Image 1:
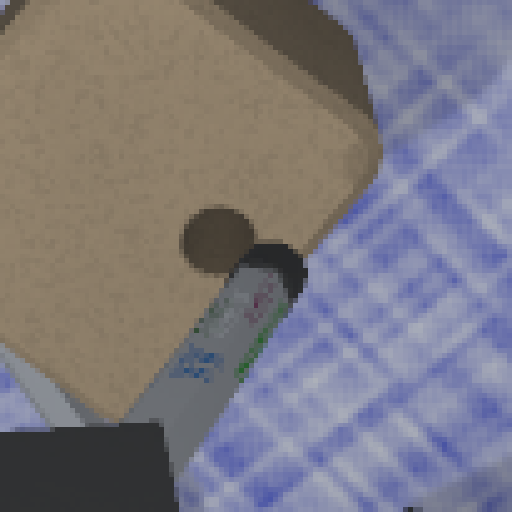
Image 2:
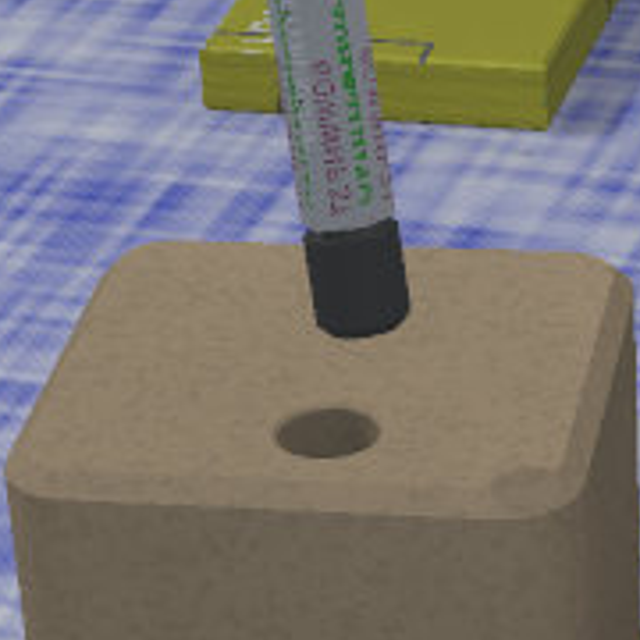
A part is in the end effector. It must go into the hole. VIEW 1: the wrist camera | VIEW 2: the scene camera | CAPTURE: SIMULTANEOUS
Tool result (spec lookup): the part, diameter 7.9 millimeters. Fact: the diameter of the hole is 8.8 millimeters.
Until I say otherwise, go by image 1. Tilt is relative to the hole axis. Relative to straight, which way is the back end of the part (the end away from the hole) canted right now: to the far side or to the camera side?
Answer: Camera side
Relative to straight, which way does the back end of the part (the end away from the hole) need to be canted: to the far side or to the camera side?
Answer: Far side
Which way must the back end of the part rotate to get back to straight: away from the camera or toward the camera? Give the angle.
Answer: Away from the camera, 2°
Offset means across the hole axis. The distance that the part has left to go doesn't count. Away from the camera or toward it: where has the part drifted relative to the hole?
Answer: Toward it
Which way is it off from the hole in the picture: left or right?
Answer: Right
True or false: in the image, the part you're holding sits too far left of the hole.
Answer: False
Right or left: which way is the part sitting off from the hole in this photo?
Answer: right
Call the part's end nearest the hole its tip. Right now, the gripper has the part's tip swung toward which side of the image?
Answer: Right
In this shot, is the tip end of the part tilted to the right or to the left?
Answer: It's tilted to the right.
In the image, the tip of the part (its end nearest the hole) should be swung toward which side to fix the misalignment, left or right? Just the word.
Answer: left
